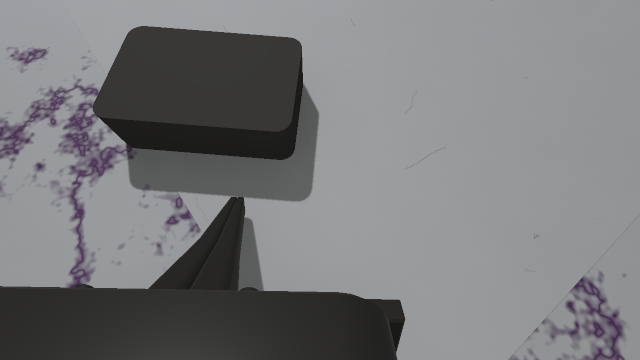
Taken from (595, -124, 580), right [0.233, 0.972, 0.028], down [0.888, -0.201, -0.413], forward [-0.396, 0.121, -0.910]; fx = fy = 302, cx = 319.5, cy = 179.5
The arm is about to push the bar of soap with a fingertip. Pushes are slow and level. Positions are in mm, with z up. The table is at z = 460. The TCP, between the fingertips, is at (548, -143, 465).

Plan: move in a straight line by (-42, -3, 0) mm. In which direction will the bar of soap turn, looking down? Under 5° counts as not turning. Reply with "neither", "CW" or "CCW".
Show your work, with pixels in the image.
The push goes from (238, 203) to (219, 119).
In the image, it goes mostly up.
The center of mass is at (212, 92). Projected to the push's height, it's at (216, 101).
The push's line passes through the center of mass.
Pushing up, through the center of mass, slides it with almost no turn.
Answer: neither
